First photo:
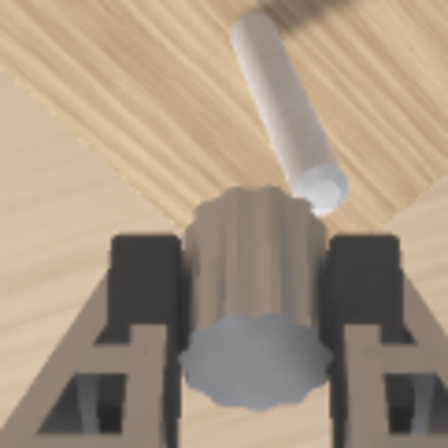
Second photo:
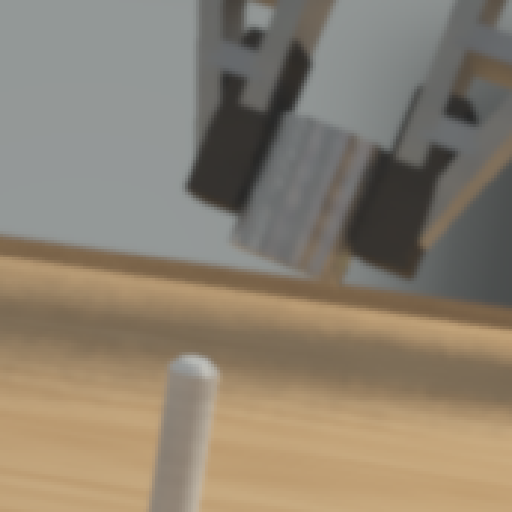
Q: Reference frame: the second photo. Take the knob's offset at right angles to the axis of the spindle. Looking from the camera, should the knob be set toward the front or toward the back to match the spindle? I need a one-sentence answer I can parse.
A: It should be set toward the back.

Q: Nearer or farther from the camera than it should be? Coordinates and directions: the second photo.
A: nearer

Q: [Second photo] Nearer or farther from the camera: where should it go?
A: farther

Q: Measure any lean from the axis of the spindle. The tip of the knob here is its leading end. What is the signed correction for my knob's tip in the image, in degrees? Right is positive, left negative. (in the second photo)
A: 13°

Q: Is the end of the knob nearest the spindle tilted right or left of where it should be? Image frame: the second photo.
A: left

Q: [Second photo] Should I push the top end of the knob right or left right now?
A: Left

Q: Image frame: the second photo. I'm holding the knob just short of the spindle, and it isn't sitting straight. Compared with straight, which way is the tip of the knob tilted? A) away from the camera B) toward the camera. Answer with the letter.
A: B

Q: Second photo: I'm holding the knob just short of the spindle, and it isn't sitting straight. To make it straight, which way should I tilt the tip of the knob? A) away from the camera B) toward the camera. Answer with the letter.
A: A

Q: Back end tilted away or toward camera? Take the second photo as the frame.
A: away

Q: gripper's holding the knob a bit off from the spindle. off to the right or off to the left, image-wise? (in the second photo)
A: to the right
